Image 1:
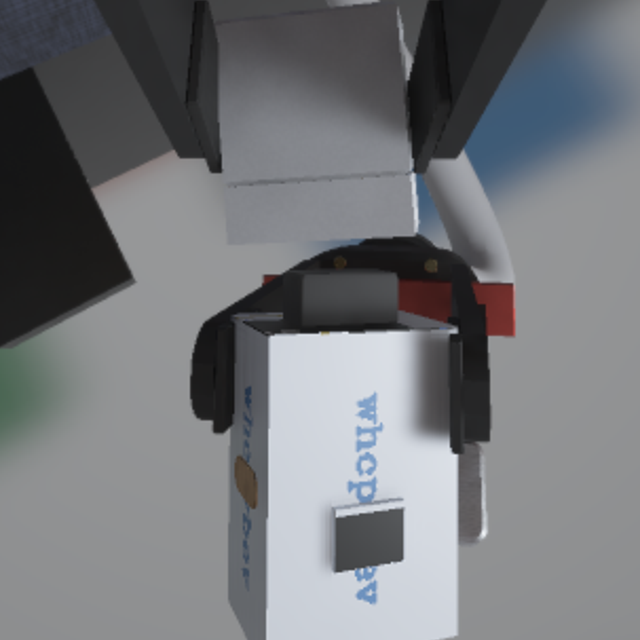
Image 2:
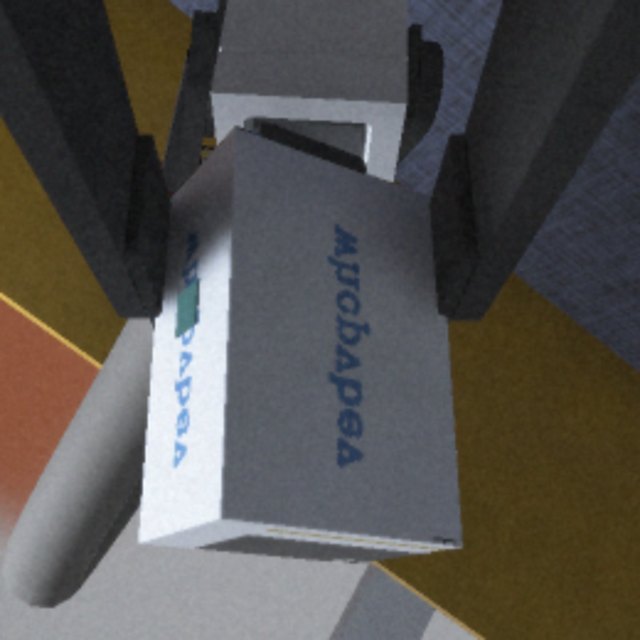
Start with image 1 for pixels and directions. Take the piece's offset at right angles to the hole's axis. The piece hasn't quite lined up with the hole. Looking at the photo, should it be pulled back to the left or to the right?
It should be pulled back to the left.

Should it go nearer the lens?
Yes

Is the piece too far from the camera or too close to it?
Too far from the camera, by 6.7 mm.

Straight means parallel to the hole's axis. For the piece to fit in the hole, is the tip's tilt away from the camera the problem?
Yes

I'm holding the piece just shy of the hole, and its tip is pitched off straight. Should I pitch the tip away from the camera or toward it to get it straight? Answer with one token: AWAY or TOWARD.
TOWARD

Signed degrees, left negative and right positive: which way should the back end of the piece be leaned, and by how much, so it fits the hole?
+5°

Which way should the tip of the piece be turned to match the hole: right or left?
Left

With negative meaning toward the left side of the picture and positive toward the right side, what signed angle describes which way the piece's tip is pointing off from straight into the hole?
+5°
